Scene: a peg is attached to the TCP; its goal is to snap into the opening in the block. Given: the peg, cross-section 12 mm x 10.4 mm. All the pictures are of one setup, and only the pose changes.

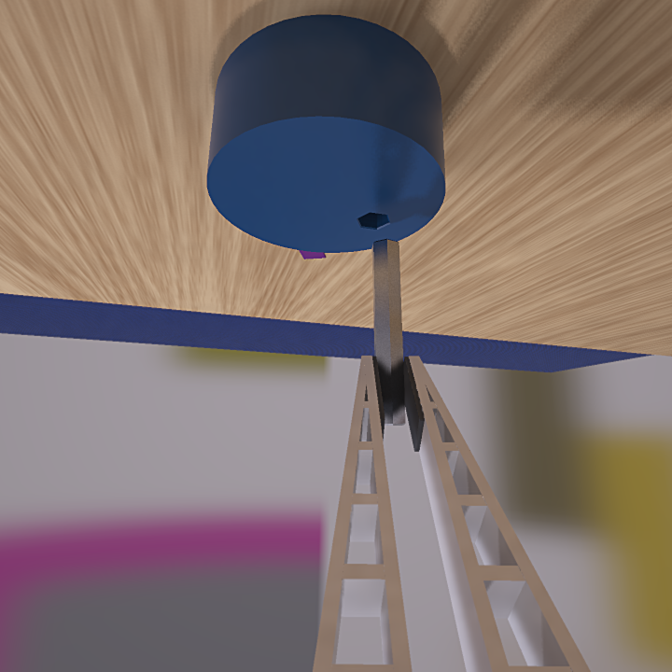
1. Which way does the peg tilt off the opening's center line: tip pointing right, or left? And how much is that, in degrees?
Left, 1 degree

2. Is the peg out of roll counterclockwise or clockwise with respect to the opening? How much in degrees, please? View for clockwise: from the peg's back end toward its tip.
Clockwise, 17 degrees

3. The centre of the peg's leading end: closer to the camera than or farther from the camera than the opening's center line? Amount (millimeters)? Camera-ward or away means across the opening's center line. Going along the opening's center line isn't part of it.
Closer, 0.8 mm
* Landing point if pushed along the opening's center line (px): [384, 220]
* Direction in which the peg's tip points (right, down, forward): [-0.01, -0.99, 0.16]

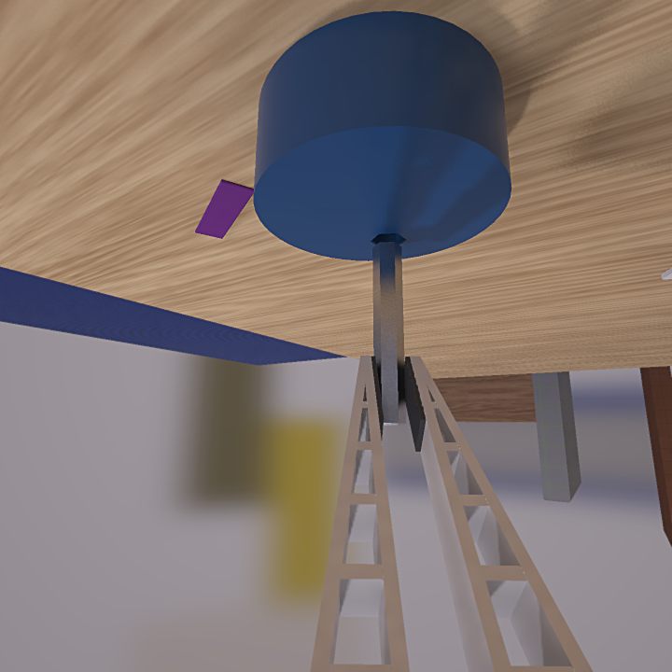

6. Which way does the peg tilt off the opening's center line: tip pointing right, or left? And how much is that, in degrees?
0 degrees

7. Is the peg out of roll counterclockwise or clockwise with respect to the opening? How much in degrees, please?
0 degrees

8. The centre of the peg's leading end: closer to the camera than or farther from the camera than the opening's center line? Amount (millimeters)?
Closer, 0.4 mm
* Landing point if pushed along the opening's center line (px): [386, 240]
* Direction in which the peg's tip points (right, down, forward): [0.01, -0.98, 0.21]

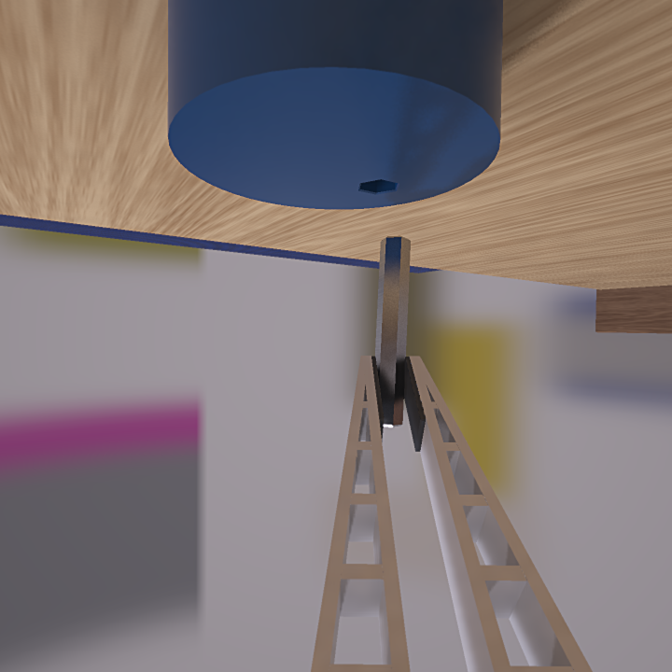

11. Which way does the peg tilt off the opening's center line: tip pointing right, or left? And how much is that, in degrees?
Right, 2 degrees

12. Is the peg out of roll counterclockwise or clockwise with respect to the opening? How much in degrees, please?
Clockwise, 14 degrees

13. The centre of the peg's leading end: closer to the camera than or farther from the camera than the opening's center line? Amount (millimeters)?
Farther, 26.0 mm
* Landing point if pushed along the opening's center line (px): [396, 209]
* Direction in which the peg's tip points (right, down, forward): [0.05, -1.00, 0.06]

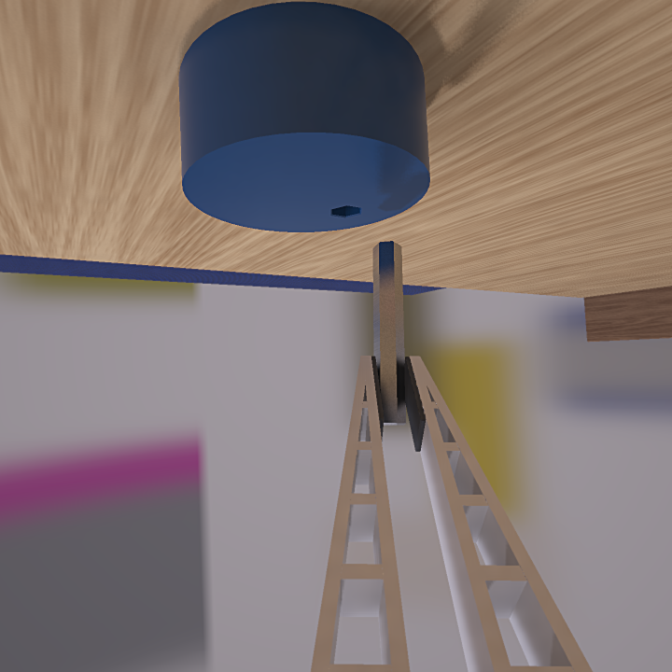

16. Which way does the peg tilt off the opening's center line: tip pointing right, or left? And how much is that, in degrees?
Right, 2 degrees

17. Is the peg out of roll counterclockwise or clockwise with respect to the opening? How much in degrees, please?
Clockwise, 18 degrees

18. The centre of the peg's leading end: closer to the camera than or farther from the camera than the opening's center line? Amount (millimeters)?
0.0 mm
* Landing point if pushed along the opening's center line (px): [385, 208]
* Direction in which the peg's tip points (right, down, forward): [0.01, -0.98, 0.21]

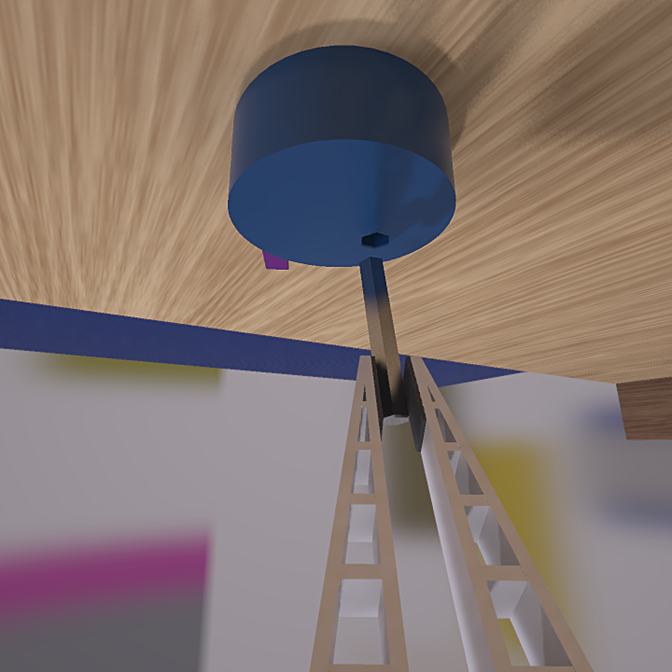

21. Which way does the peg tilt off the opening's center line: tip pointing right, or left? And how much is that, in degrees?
Left, 6 degrees

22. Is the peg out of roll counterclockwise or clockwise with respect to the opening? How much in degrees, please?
Counterclockwise, 8 degrees

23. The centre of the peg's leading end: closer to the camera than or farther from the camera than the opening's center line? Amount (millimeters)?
Farther, 3.9 mm
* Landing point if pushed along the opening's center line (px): [370, 245]
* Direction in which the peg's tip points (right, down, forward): [-0.08, -0.88, 0.47]

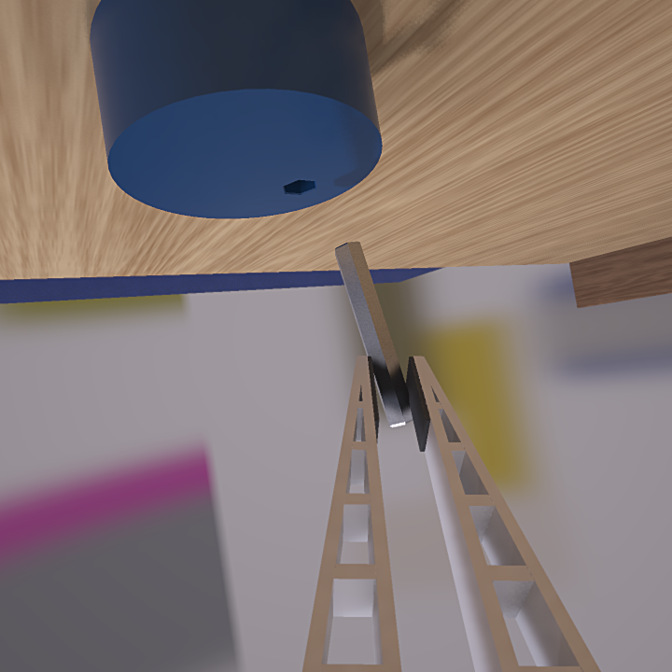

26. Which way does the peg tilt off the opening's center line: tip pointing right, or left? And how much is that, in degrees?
Left, 8 degrees

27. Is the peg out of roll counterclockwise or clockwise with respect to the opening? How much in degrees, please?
0 degrees

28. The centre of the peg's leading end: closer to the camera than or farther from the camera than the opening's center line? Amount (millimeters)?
Farther, 5.2 mm
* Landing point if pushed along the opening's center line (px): [336, 186]
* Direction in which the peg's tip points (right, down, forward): [-0.29, -0.95, 0.10]

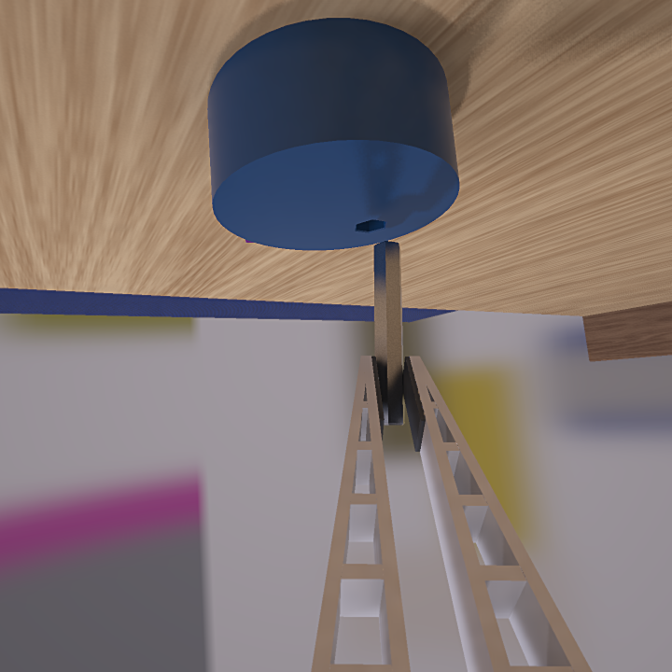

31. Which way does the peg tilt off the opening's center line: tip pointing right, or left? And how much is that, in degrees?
Right, 4 degrees

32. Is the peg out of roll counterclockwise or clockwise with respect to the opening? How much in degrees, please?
Counterclockwise, 15 degrees
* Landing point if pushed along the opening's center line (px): [385, 224]
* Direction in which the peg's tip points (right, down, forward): [0.01, -0.98, 0.21]
